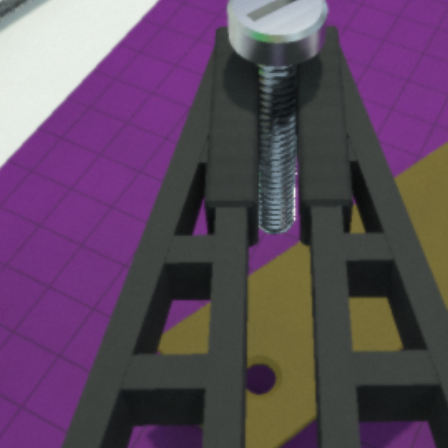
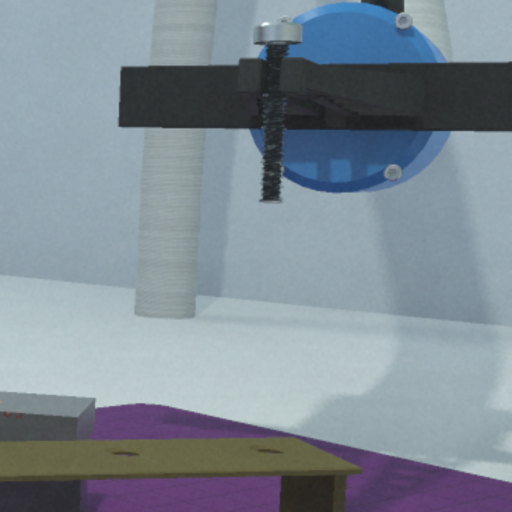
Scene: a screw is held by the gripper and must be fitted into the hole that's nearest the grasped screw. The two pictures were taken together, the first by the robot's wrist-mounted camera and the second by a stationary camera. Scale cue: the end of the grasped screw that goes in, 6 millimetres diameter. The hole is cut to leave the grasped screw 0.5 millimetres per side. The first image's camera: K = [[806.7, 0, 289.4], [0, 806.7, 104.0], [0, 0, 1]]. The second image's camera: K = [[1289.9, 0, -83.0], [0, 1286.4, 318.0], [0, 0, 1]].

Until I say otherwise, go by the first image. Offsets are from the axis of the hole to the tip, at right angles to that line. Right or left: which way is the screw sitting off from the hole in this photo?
right

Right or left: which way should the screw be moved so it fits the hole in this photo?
left

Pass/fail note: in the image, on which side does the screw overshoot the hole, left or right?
Right

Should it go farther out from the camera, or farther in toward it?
Farther out from the camera, 2.2 mm.

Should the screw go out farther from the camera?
Yes
